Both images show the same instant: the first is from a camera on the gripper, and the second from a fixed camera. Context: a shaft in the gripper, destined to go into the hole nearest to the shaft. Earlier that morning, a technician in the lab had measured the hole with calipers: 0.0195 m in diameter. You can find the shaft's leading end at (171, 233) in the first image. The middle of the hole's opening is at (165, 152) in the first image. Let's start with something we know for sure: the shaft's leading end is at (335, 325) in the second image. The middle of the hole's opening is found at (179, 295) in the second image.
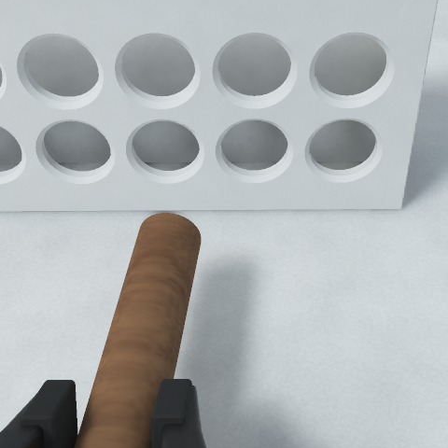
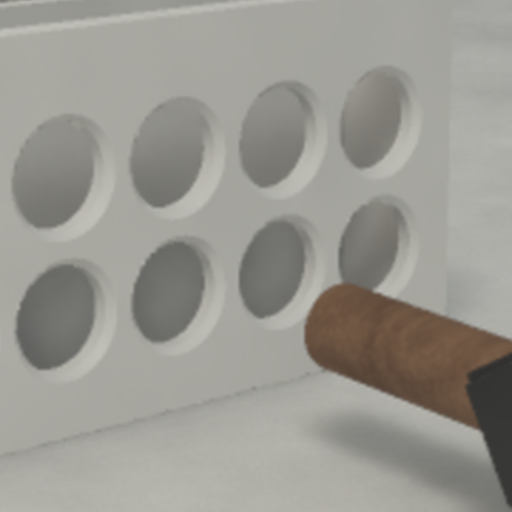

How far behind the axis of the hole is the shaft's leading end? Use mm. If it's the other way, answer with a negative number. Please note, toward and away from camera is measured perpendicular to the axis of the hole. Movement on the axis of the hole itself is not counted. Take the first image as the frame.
-2.2
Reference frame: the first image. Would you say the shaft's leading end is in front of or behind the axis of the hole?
in front
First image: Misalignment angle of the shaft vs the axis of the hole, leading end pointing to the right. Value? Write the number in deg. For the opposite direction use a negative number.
5.3
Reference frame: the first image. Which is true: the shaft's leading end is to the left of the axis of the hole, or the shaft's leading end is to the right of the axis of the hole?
right
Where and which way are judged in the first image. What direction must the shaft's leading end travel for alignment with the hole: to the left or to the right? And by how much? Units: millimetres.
left, 4.1 mm
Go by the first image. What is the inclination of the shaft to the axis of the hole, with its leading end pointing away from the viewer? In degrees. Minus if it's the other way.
-1.4
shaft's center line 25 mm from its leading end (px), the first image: (152, 308)
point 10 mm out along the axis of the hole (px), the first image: (162, 173)
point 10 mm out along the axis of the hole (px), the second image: (215, 306)
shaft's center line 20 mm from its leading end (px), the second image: (409, 353)
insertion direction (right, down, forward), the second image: [-0.68, -0.19, 0.71]
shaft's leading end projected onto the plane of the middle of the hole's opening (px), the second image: (197, 283)
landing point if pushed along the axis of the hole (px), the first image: (180, 148)
